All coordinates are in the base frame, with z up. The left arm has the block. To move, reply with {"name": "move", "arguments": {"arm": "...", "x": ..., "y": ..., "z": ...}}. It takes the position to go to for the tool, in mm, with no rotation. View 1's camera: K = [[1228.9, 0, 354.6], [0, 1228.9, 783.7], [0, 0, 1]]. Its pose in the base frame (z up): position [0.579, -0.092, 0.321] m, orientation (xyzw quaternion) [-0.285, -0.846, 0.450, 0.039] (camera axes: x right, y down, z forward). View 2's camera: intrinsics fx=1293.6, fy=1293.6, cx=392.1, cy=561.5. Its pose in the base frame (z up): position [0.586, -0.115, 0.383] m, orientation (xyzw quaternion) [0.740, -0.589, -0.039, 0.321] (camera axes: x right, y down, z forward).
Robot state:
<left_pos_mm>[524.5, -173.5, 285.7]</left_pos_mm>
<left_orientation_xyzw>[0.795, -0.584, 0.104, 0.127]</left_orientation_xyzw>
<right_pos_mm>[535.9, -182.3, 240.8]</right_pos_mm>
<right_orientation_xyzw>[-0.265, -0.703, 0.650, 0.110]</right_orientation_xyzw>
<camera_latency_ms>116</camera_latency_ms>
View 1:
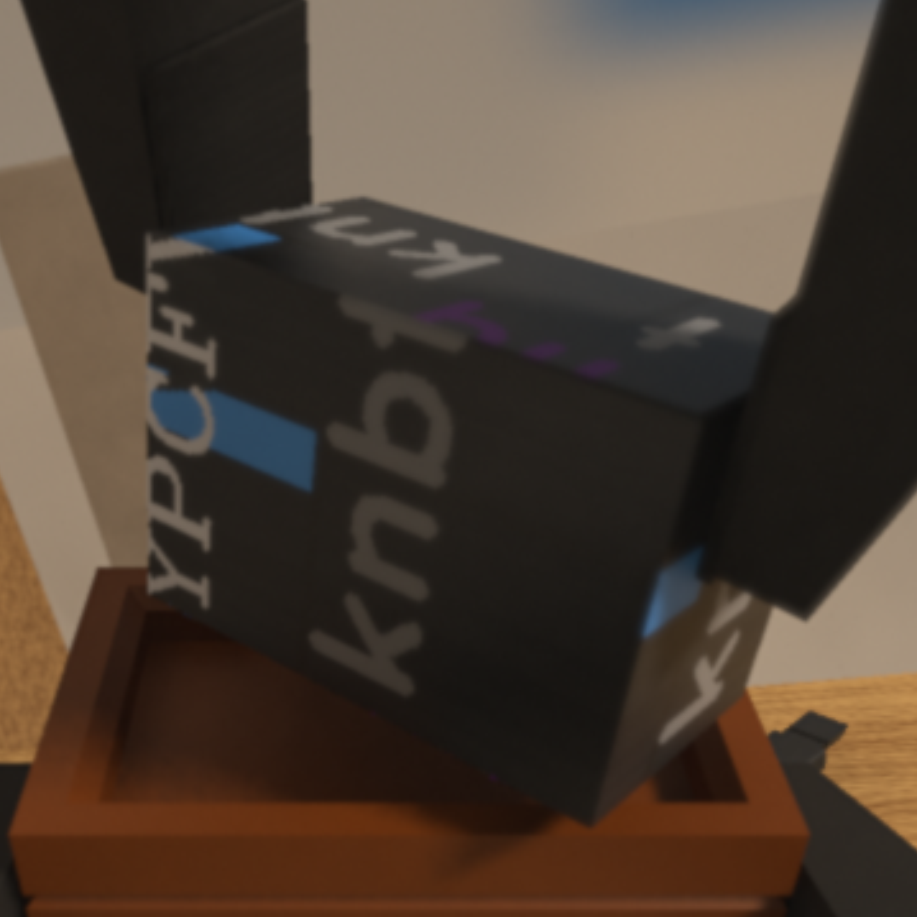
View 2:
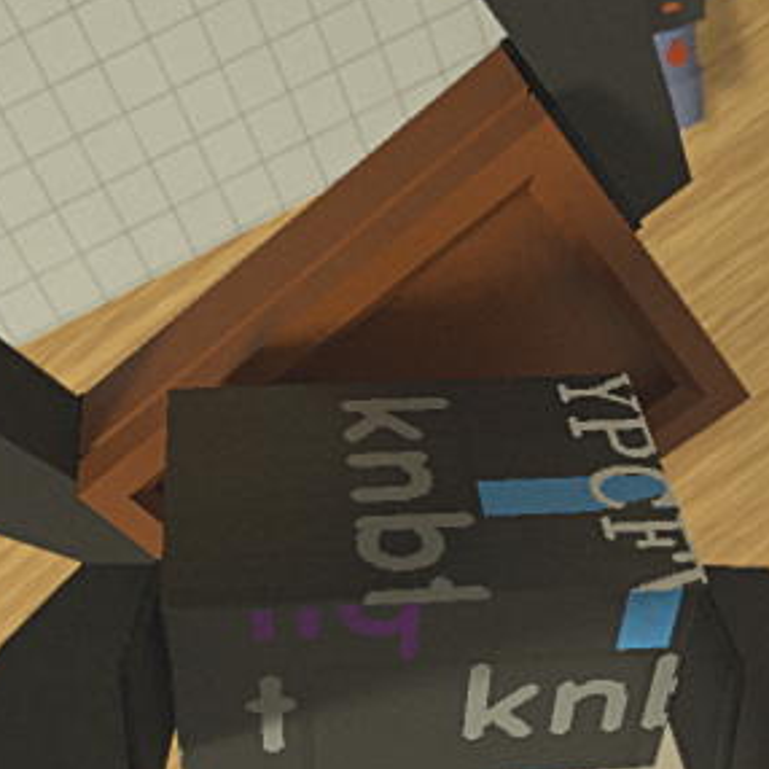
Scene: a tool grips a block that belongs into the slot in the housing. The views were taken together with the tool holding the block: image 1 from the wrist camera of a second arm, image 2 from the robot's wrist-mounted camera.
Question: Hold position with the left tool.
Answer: {"name": "move", "arguments": {"arm": "left", "x": 524.5, "y": -173.5, "z": 285.7}}
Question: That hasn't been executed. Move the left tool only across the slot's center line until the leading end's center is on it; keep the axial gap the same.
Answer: {"name": "move", "arguments": {"arm": "left", "x": 526.2, "y": -176.8, "z": 286.4}}
